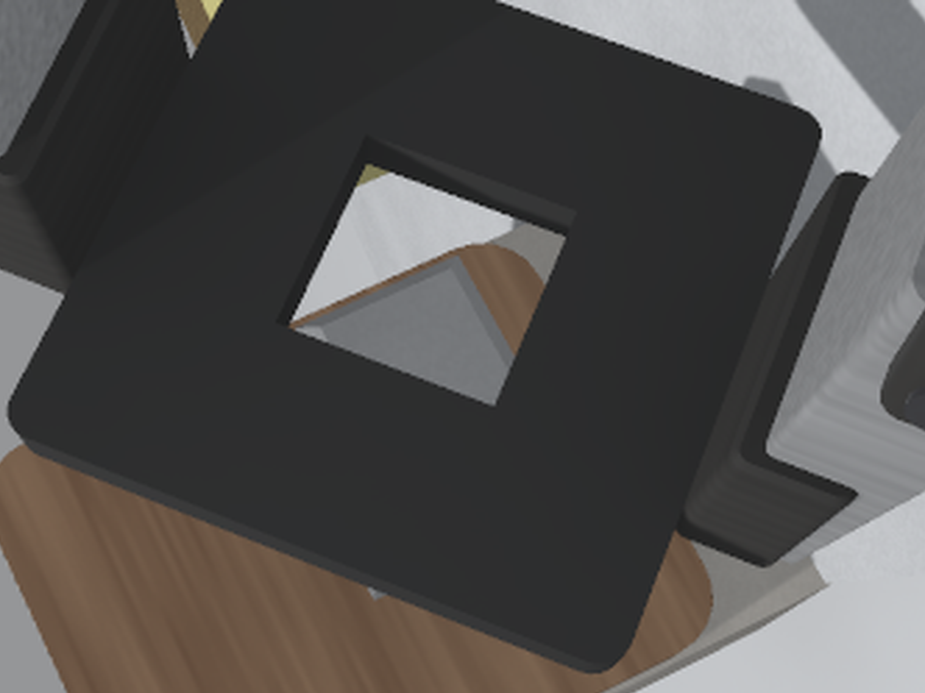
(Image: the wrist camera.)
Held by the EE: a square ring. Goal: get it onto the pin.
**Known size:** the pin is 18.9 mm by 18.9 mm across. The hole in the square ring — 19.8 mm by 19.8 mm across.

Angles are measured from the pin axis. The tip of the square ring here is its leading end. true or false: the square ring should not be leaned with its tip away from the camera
false
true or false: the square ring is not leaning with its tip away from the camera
true
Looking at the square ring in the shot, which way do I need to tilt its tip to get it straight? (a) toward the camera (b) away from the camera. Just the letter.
b
